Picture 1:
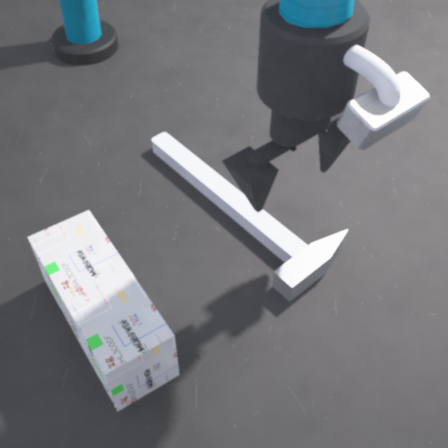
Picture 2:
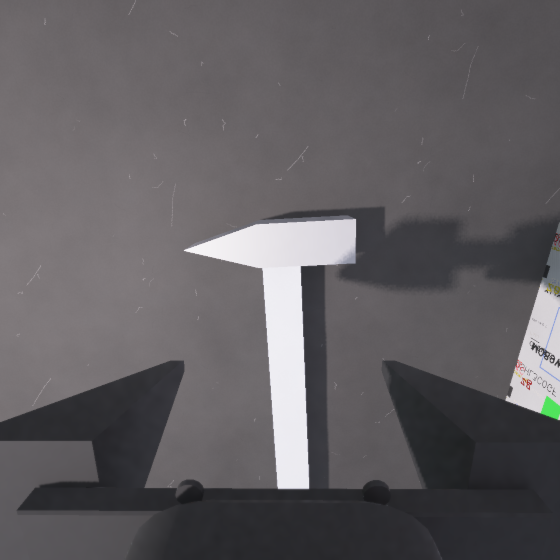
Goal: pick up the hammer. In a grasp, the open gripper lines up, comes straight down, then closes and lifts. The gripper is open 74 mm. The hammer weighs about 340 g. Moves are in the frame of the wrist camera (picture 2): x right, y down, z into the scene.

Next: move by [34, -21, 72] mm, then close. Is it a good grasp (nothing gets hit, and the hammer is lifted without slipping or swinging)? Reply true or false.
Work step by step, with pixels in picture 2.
Open fingertips: [276, 299] and [403, 299]
Their height above the table: 9 mm
Way in: a finger hits the hammer at [276, 306].
Answer: false

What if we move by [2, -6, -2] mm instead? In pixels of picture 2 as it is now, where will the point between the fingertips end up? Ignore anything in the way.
[287, 350]

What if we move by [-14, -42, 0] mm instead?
[246, 252]

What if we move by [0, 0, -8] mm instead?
[283, 370]

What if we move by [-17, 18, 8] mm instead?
[240, 406]
